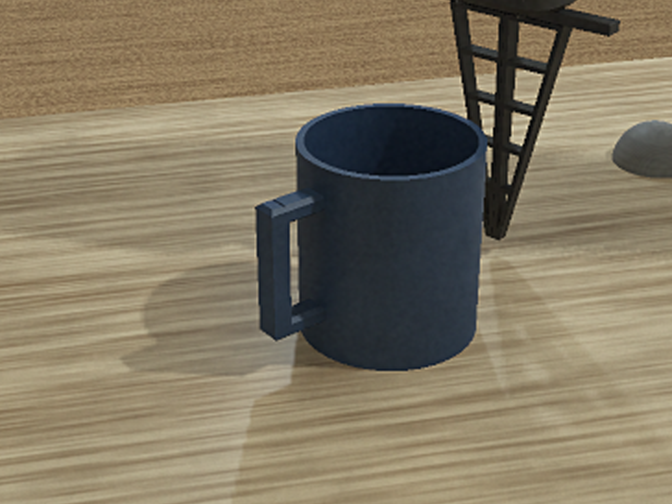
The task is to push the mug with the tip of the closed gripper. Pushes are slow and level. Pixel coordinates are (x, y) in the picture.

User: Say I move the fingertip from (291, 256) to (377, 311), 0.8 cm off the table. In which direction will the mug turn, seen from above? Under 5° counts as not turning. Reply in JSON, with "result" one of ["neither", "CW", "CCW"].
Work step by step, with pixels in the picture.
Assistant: In the picture, it goes mostly right.
The center of mass is at (378, 251). Projected to the push's height, it's at (377, 311).
The push's line passes through the center of mass.
Pushing right, through the center of mass, slides it with almost no turn.
Answer: {"result": "neither"}
